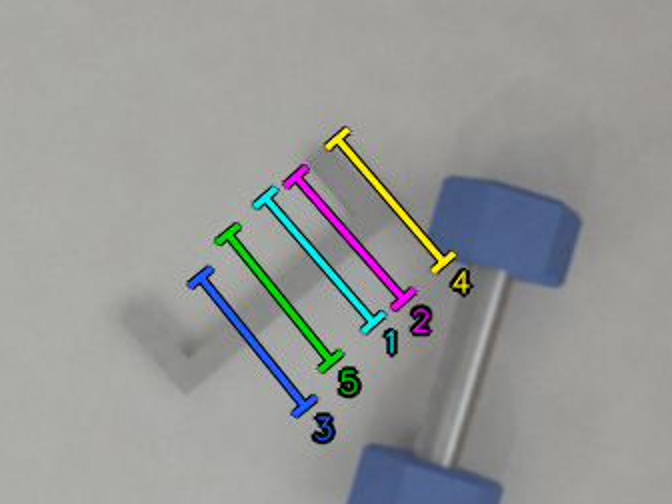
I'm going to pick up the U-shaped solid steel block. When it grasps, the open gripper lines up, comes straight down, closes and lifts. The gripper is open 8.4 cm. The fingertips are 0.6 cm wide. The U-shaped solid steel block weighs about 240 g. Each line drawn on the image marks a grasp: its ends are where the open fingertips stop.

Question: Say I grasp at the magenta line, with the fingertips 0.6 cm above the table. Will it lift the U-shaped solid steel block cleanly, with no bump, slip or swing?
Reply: Yes.
